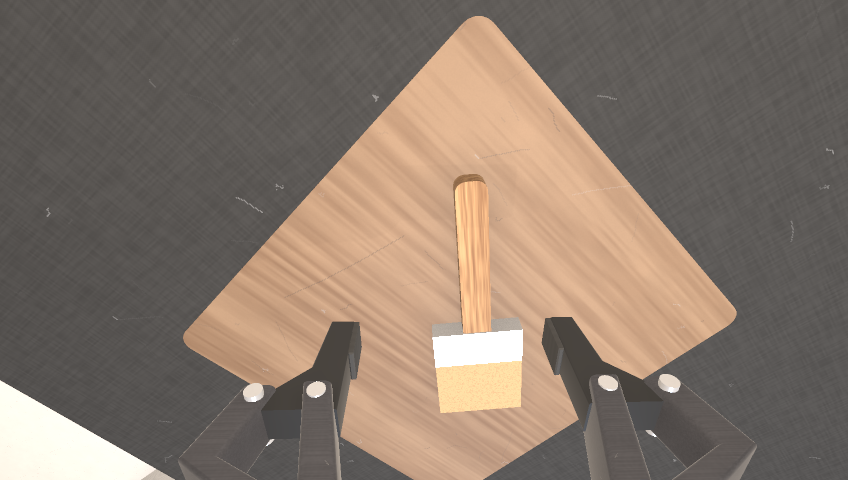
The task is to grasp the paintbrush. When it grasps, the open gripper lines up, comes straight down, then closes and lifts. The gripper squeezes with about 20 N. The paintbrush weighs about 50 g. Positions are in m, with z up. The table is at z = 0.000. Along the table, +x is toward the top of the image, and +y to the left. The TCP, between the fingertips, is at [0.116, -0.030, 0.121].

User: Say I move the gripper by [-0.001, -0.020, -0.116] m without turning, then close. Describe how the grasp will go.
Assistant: It's held firmly, and lifts cleanly.
